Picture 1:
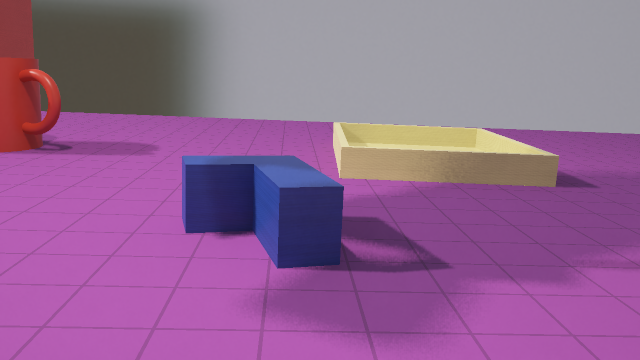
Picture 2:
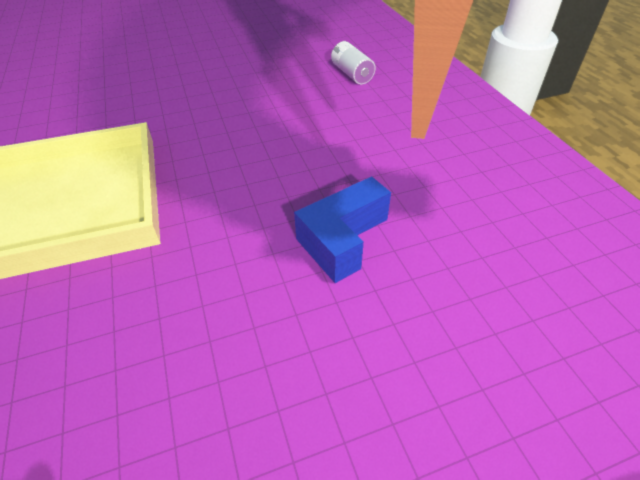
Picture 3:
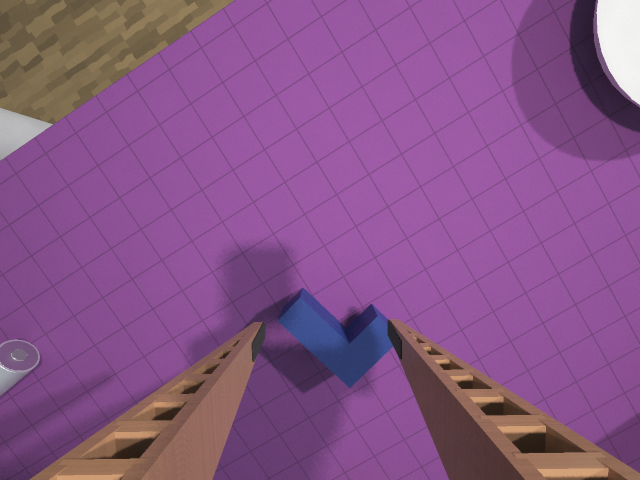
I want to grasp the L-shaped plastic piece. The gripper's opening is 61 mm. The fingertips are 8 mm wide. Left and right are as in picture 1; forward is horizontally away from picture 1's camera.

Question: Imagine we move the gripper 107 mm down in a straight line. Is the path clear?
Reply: Yes
